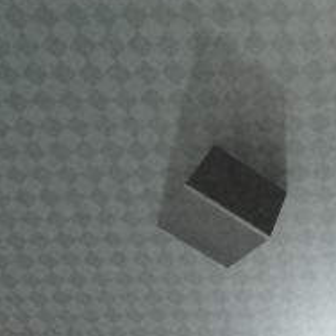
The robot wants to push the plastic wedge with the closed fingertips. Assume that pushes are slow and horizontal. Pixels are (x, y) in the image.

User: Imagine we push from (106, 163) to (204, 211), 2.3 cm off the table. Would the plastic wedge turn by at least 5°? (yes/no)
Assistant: no
